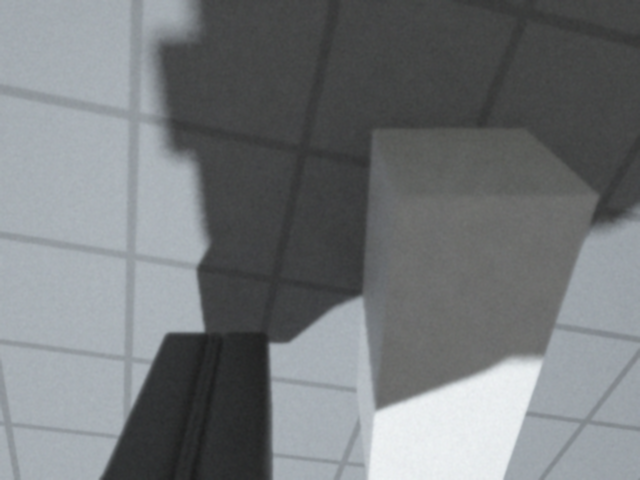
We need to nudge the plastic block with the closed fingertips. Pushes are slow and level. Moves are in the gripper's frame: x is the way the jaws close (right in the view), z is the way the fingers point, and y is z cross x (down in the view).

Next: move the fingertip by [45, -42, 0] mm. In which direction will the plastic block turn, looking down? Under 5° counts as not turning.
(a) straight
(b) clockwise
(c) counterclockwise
b

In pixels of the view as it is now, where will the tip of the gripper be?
[467, 199]

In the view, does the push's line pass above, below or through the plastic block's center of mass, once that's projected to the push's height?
Above it
